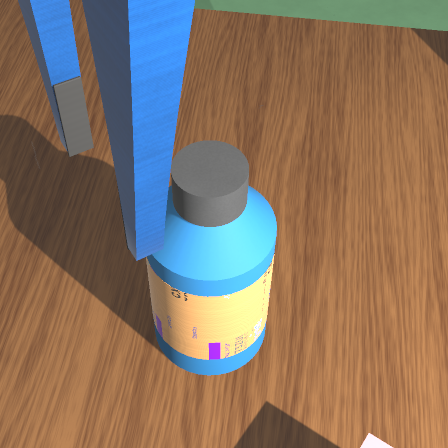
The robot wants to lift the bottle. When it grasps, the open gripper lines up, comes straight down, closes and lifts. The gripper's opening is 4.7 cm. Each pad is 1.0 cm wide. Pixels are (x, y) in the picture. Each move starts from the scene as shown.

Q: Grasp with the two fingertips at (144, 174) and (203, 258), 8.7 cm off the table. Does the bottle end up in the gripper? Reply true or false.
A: false

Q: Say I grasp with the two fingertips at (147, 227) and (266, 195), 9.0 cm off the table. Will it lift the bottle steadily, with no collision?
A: Yes.

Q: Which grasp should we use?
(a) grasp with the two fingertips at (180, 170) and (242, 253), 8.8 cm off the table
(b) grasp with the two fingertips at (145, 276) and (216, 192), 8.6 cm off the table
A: (a)
